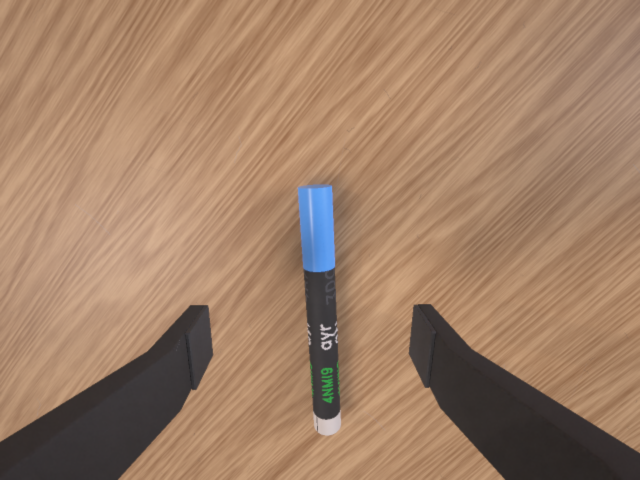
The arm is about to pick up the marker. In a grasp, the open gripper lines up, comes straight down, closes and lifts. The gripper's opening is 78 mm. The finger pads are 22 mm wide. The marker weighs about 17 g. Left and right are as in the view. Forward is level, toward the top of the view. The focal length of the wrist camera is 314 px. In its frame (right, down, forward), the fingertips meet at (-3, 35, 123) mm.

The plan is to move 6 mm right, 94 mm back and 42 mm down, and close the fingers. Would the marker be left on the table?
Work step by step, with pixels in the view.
Open fingertips: (258, 430) and (388, 428)
Their height above the table: 7 mm
Way in: clear.
The fingers overlap it by 9 mm from their tips.
Width at the pads: 15 mm
Once gripped, the pads press on it head-on.
Weight: about 17 g
Center of mass: (321, 318), 69 mm horizontally from the middle of where it's gripped
The pads can hold that.
Answer: No.

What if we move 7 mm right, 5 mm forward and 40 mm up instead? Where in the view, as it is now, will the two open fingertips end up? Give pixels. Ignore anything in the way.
(191, 397) and (483, 394)

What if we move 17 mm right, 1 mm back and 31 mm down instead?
(266, 297) and (425, 296)

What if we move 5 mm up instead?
(207, 338) and (414, 336)

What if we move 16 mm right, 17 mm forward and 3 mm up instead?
(249, 292) and (459, 291)

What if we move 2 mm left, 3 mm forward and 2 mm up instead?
(204, 326) and (407, 325)
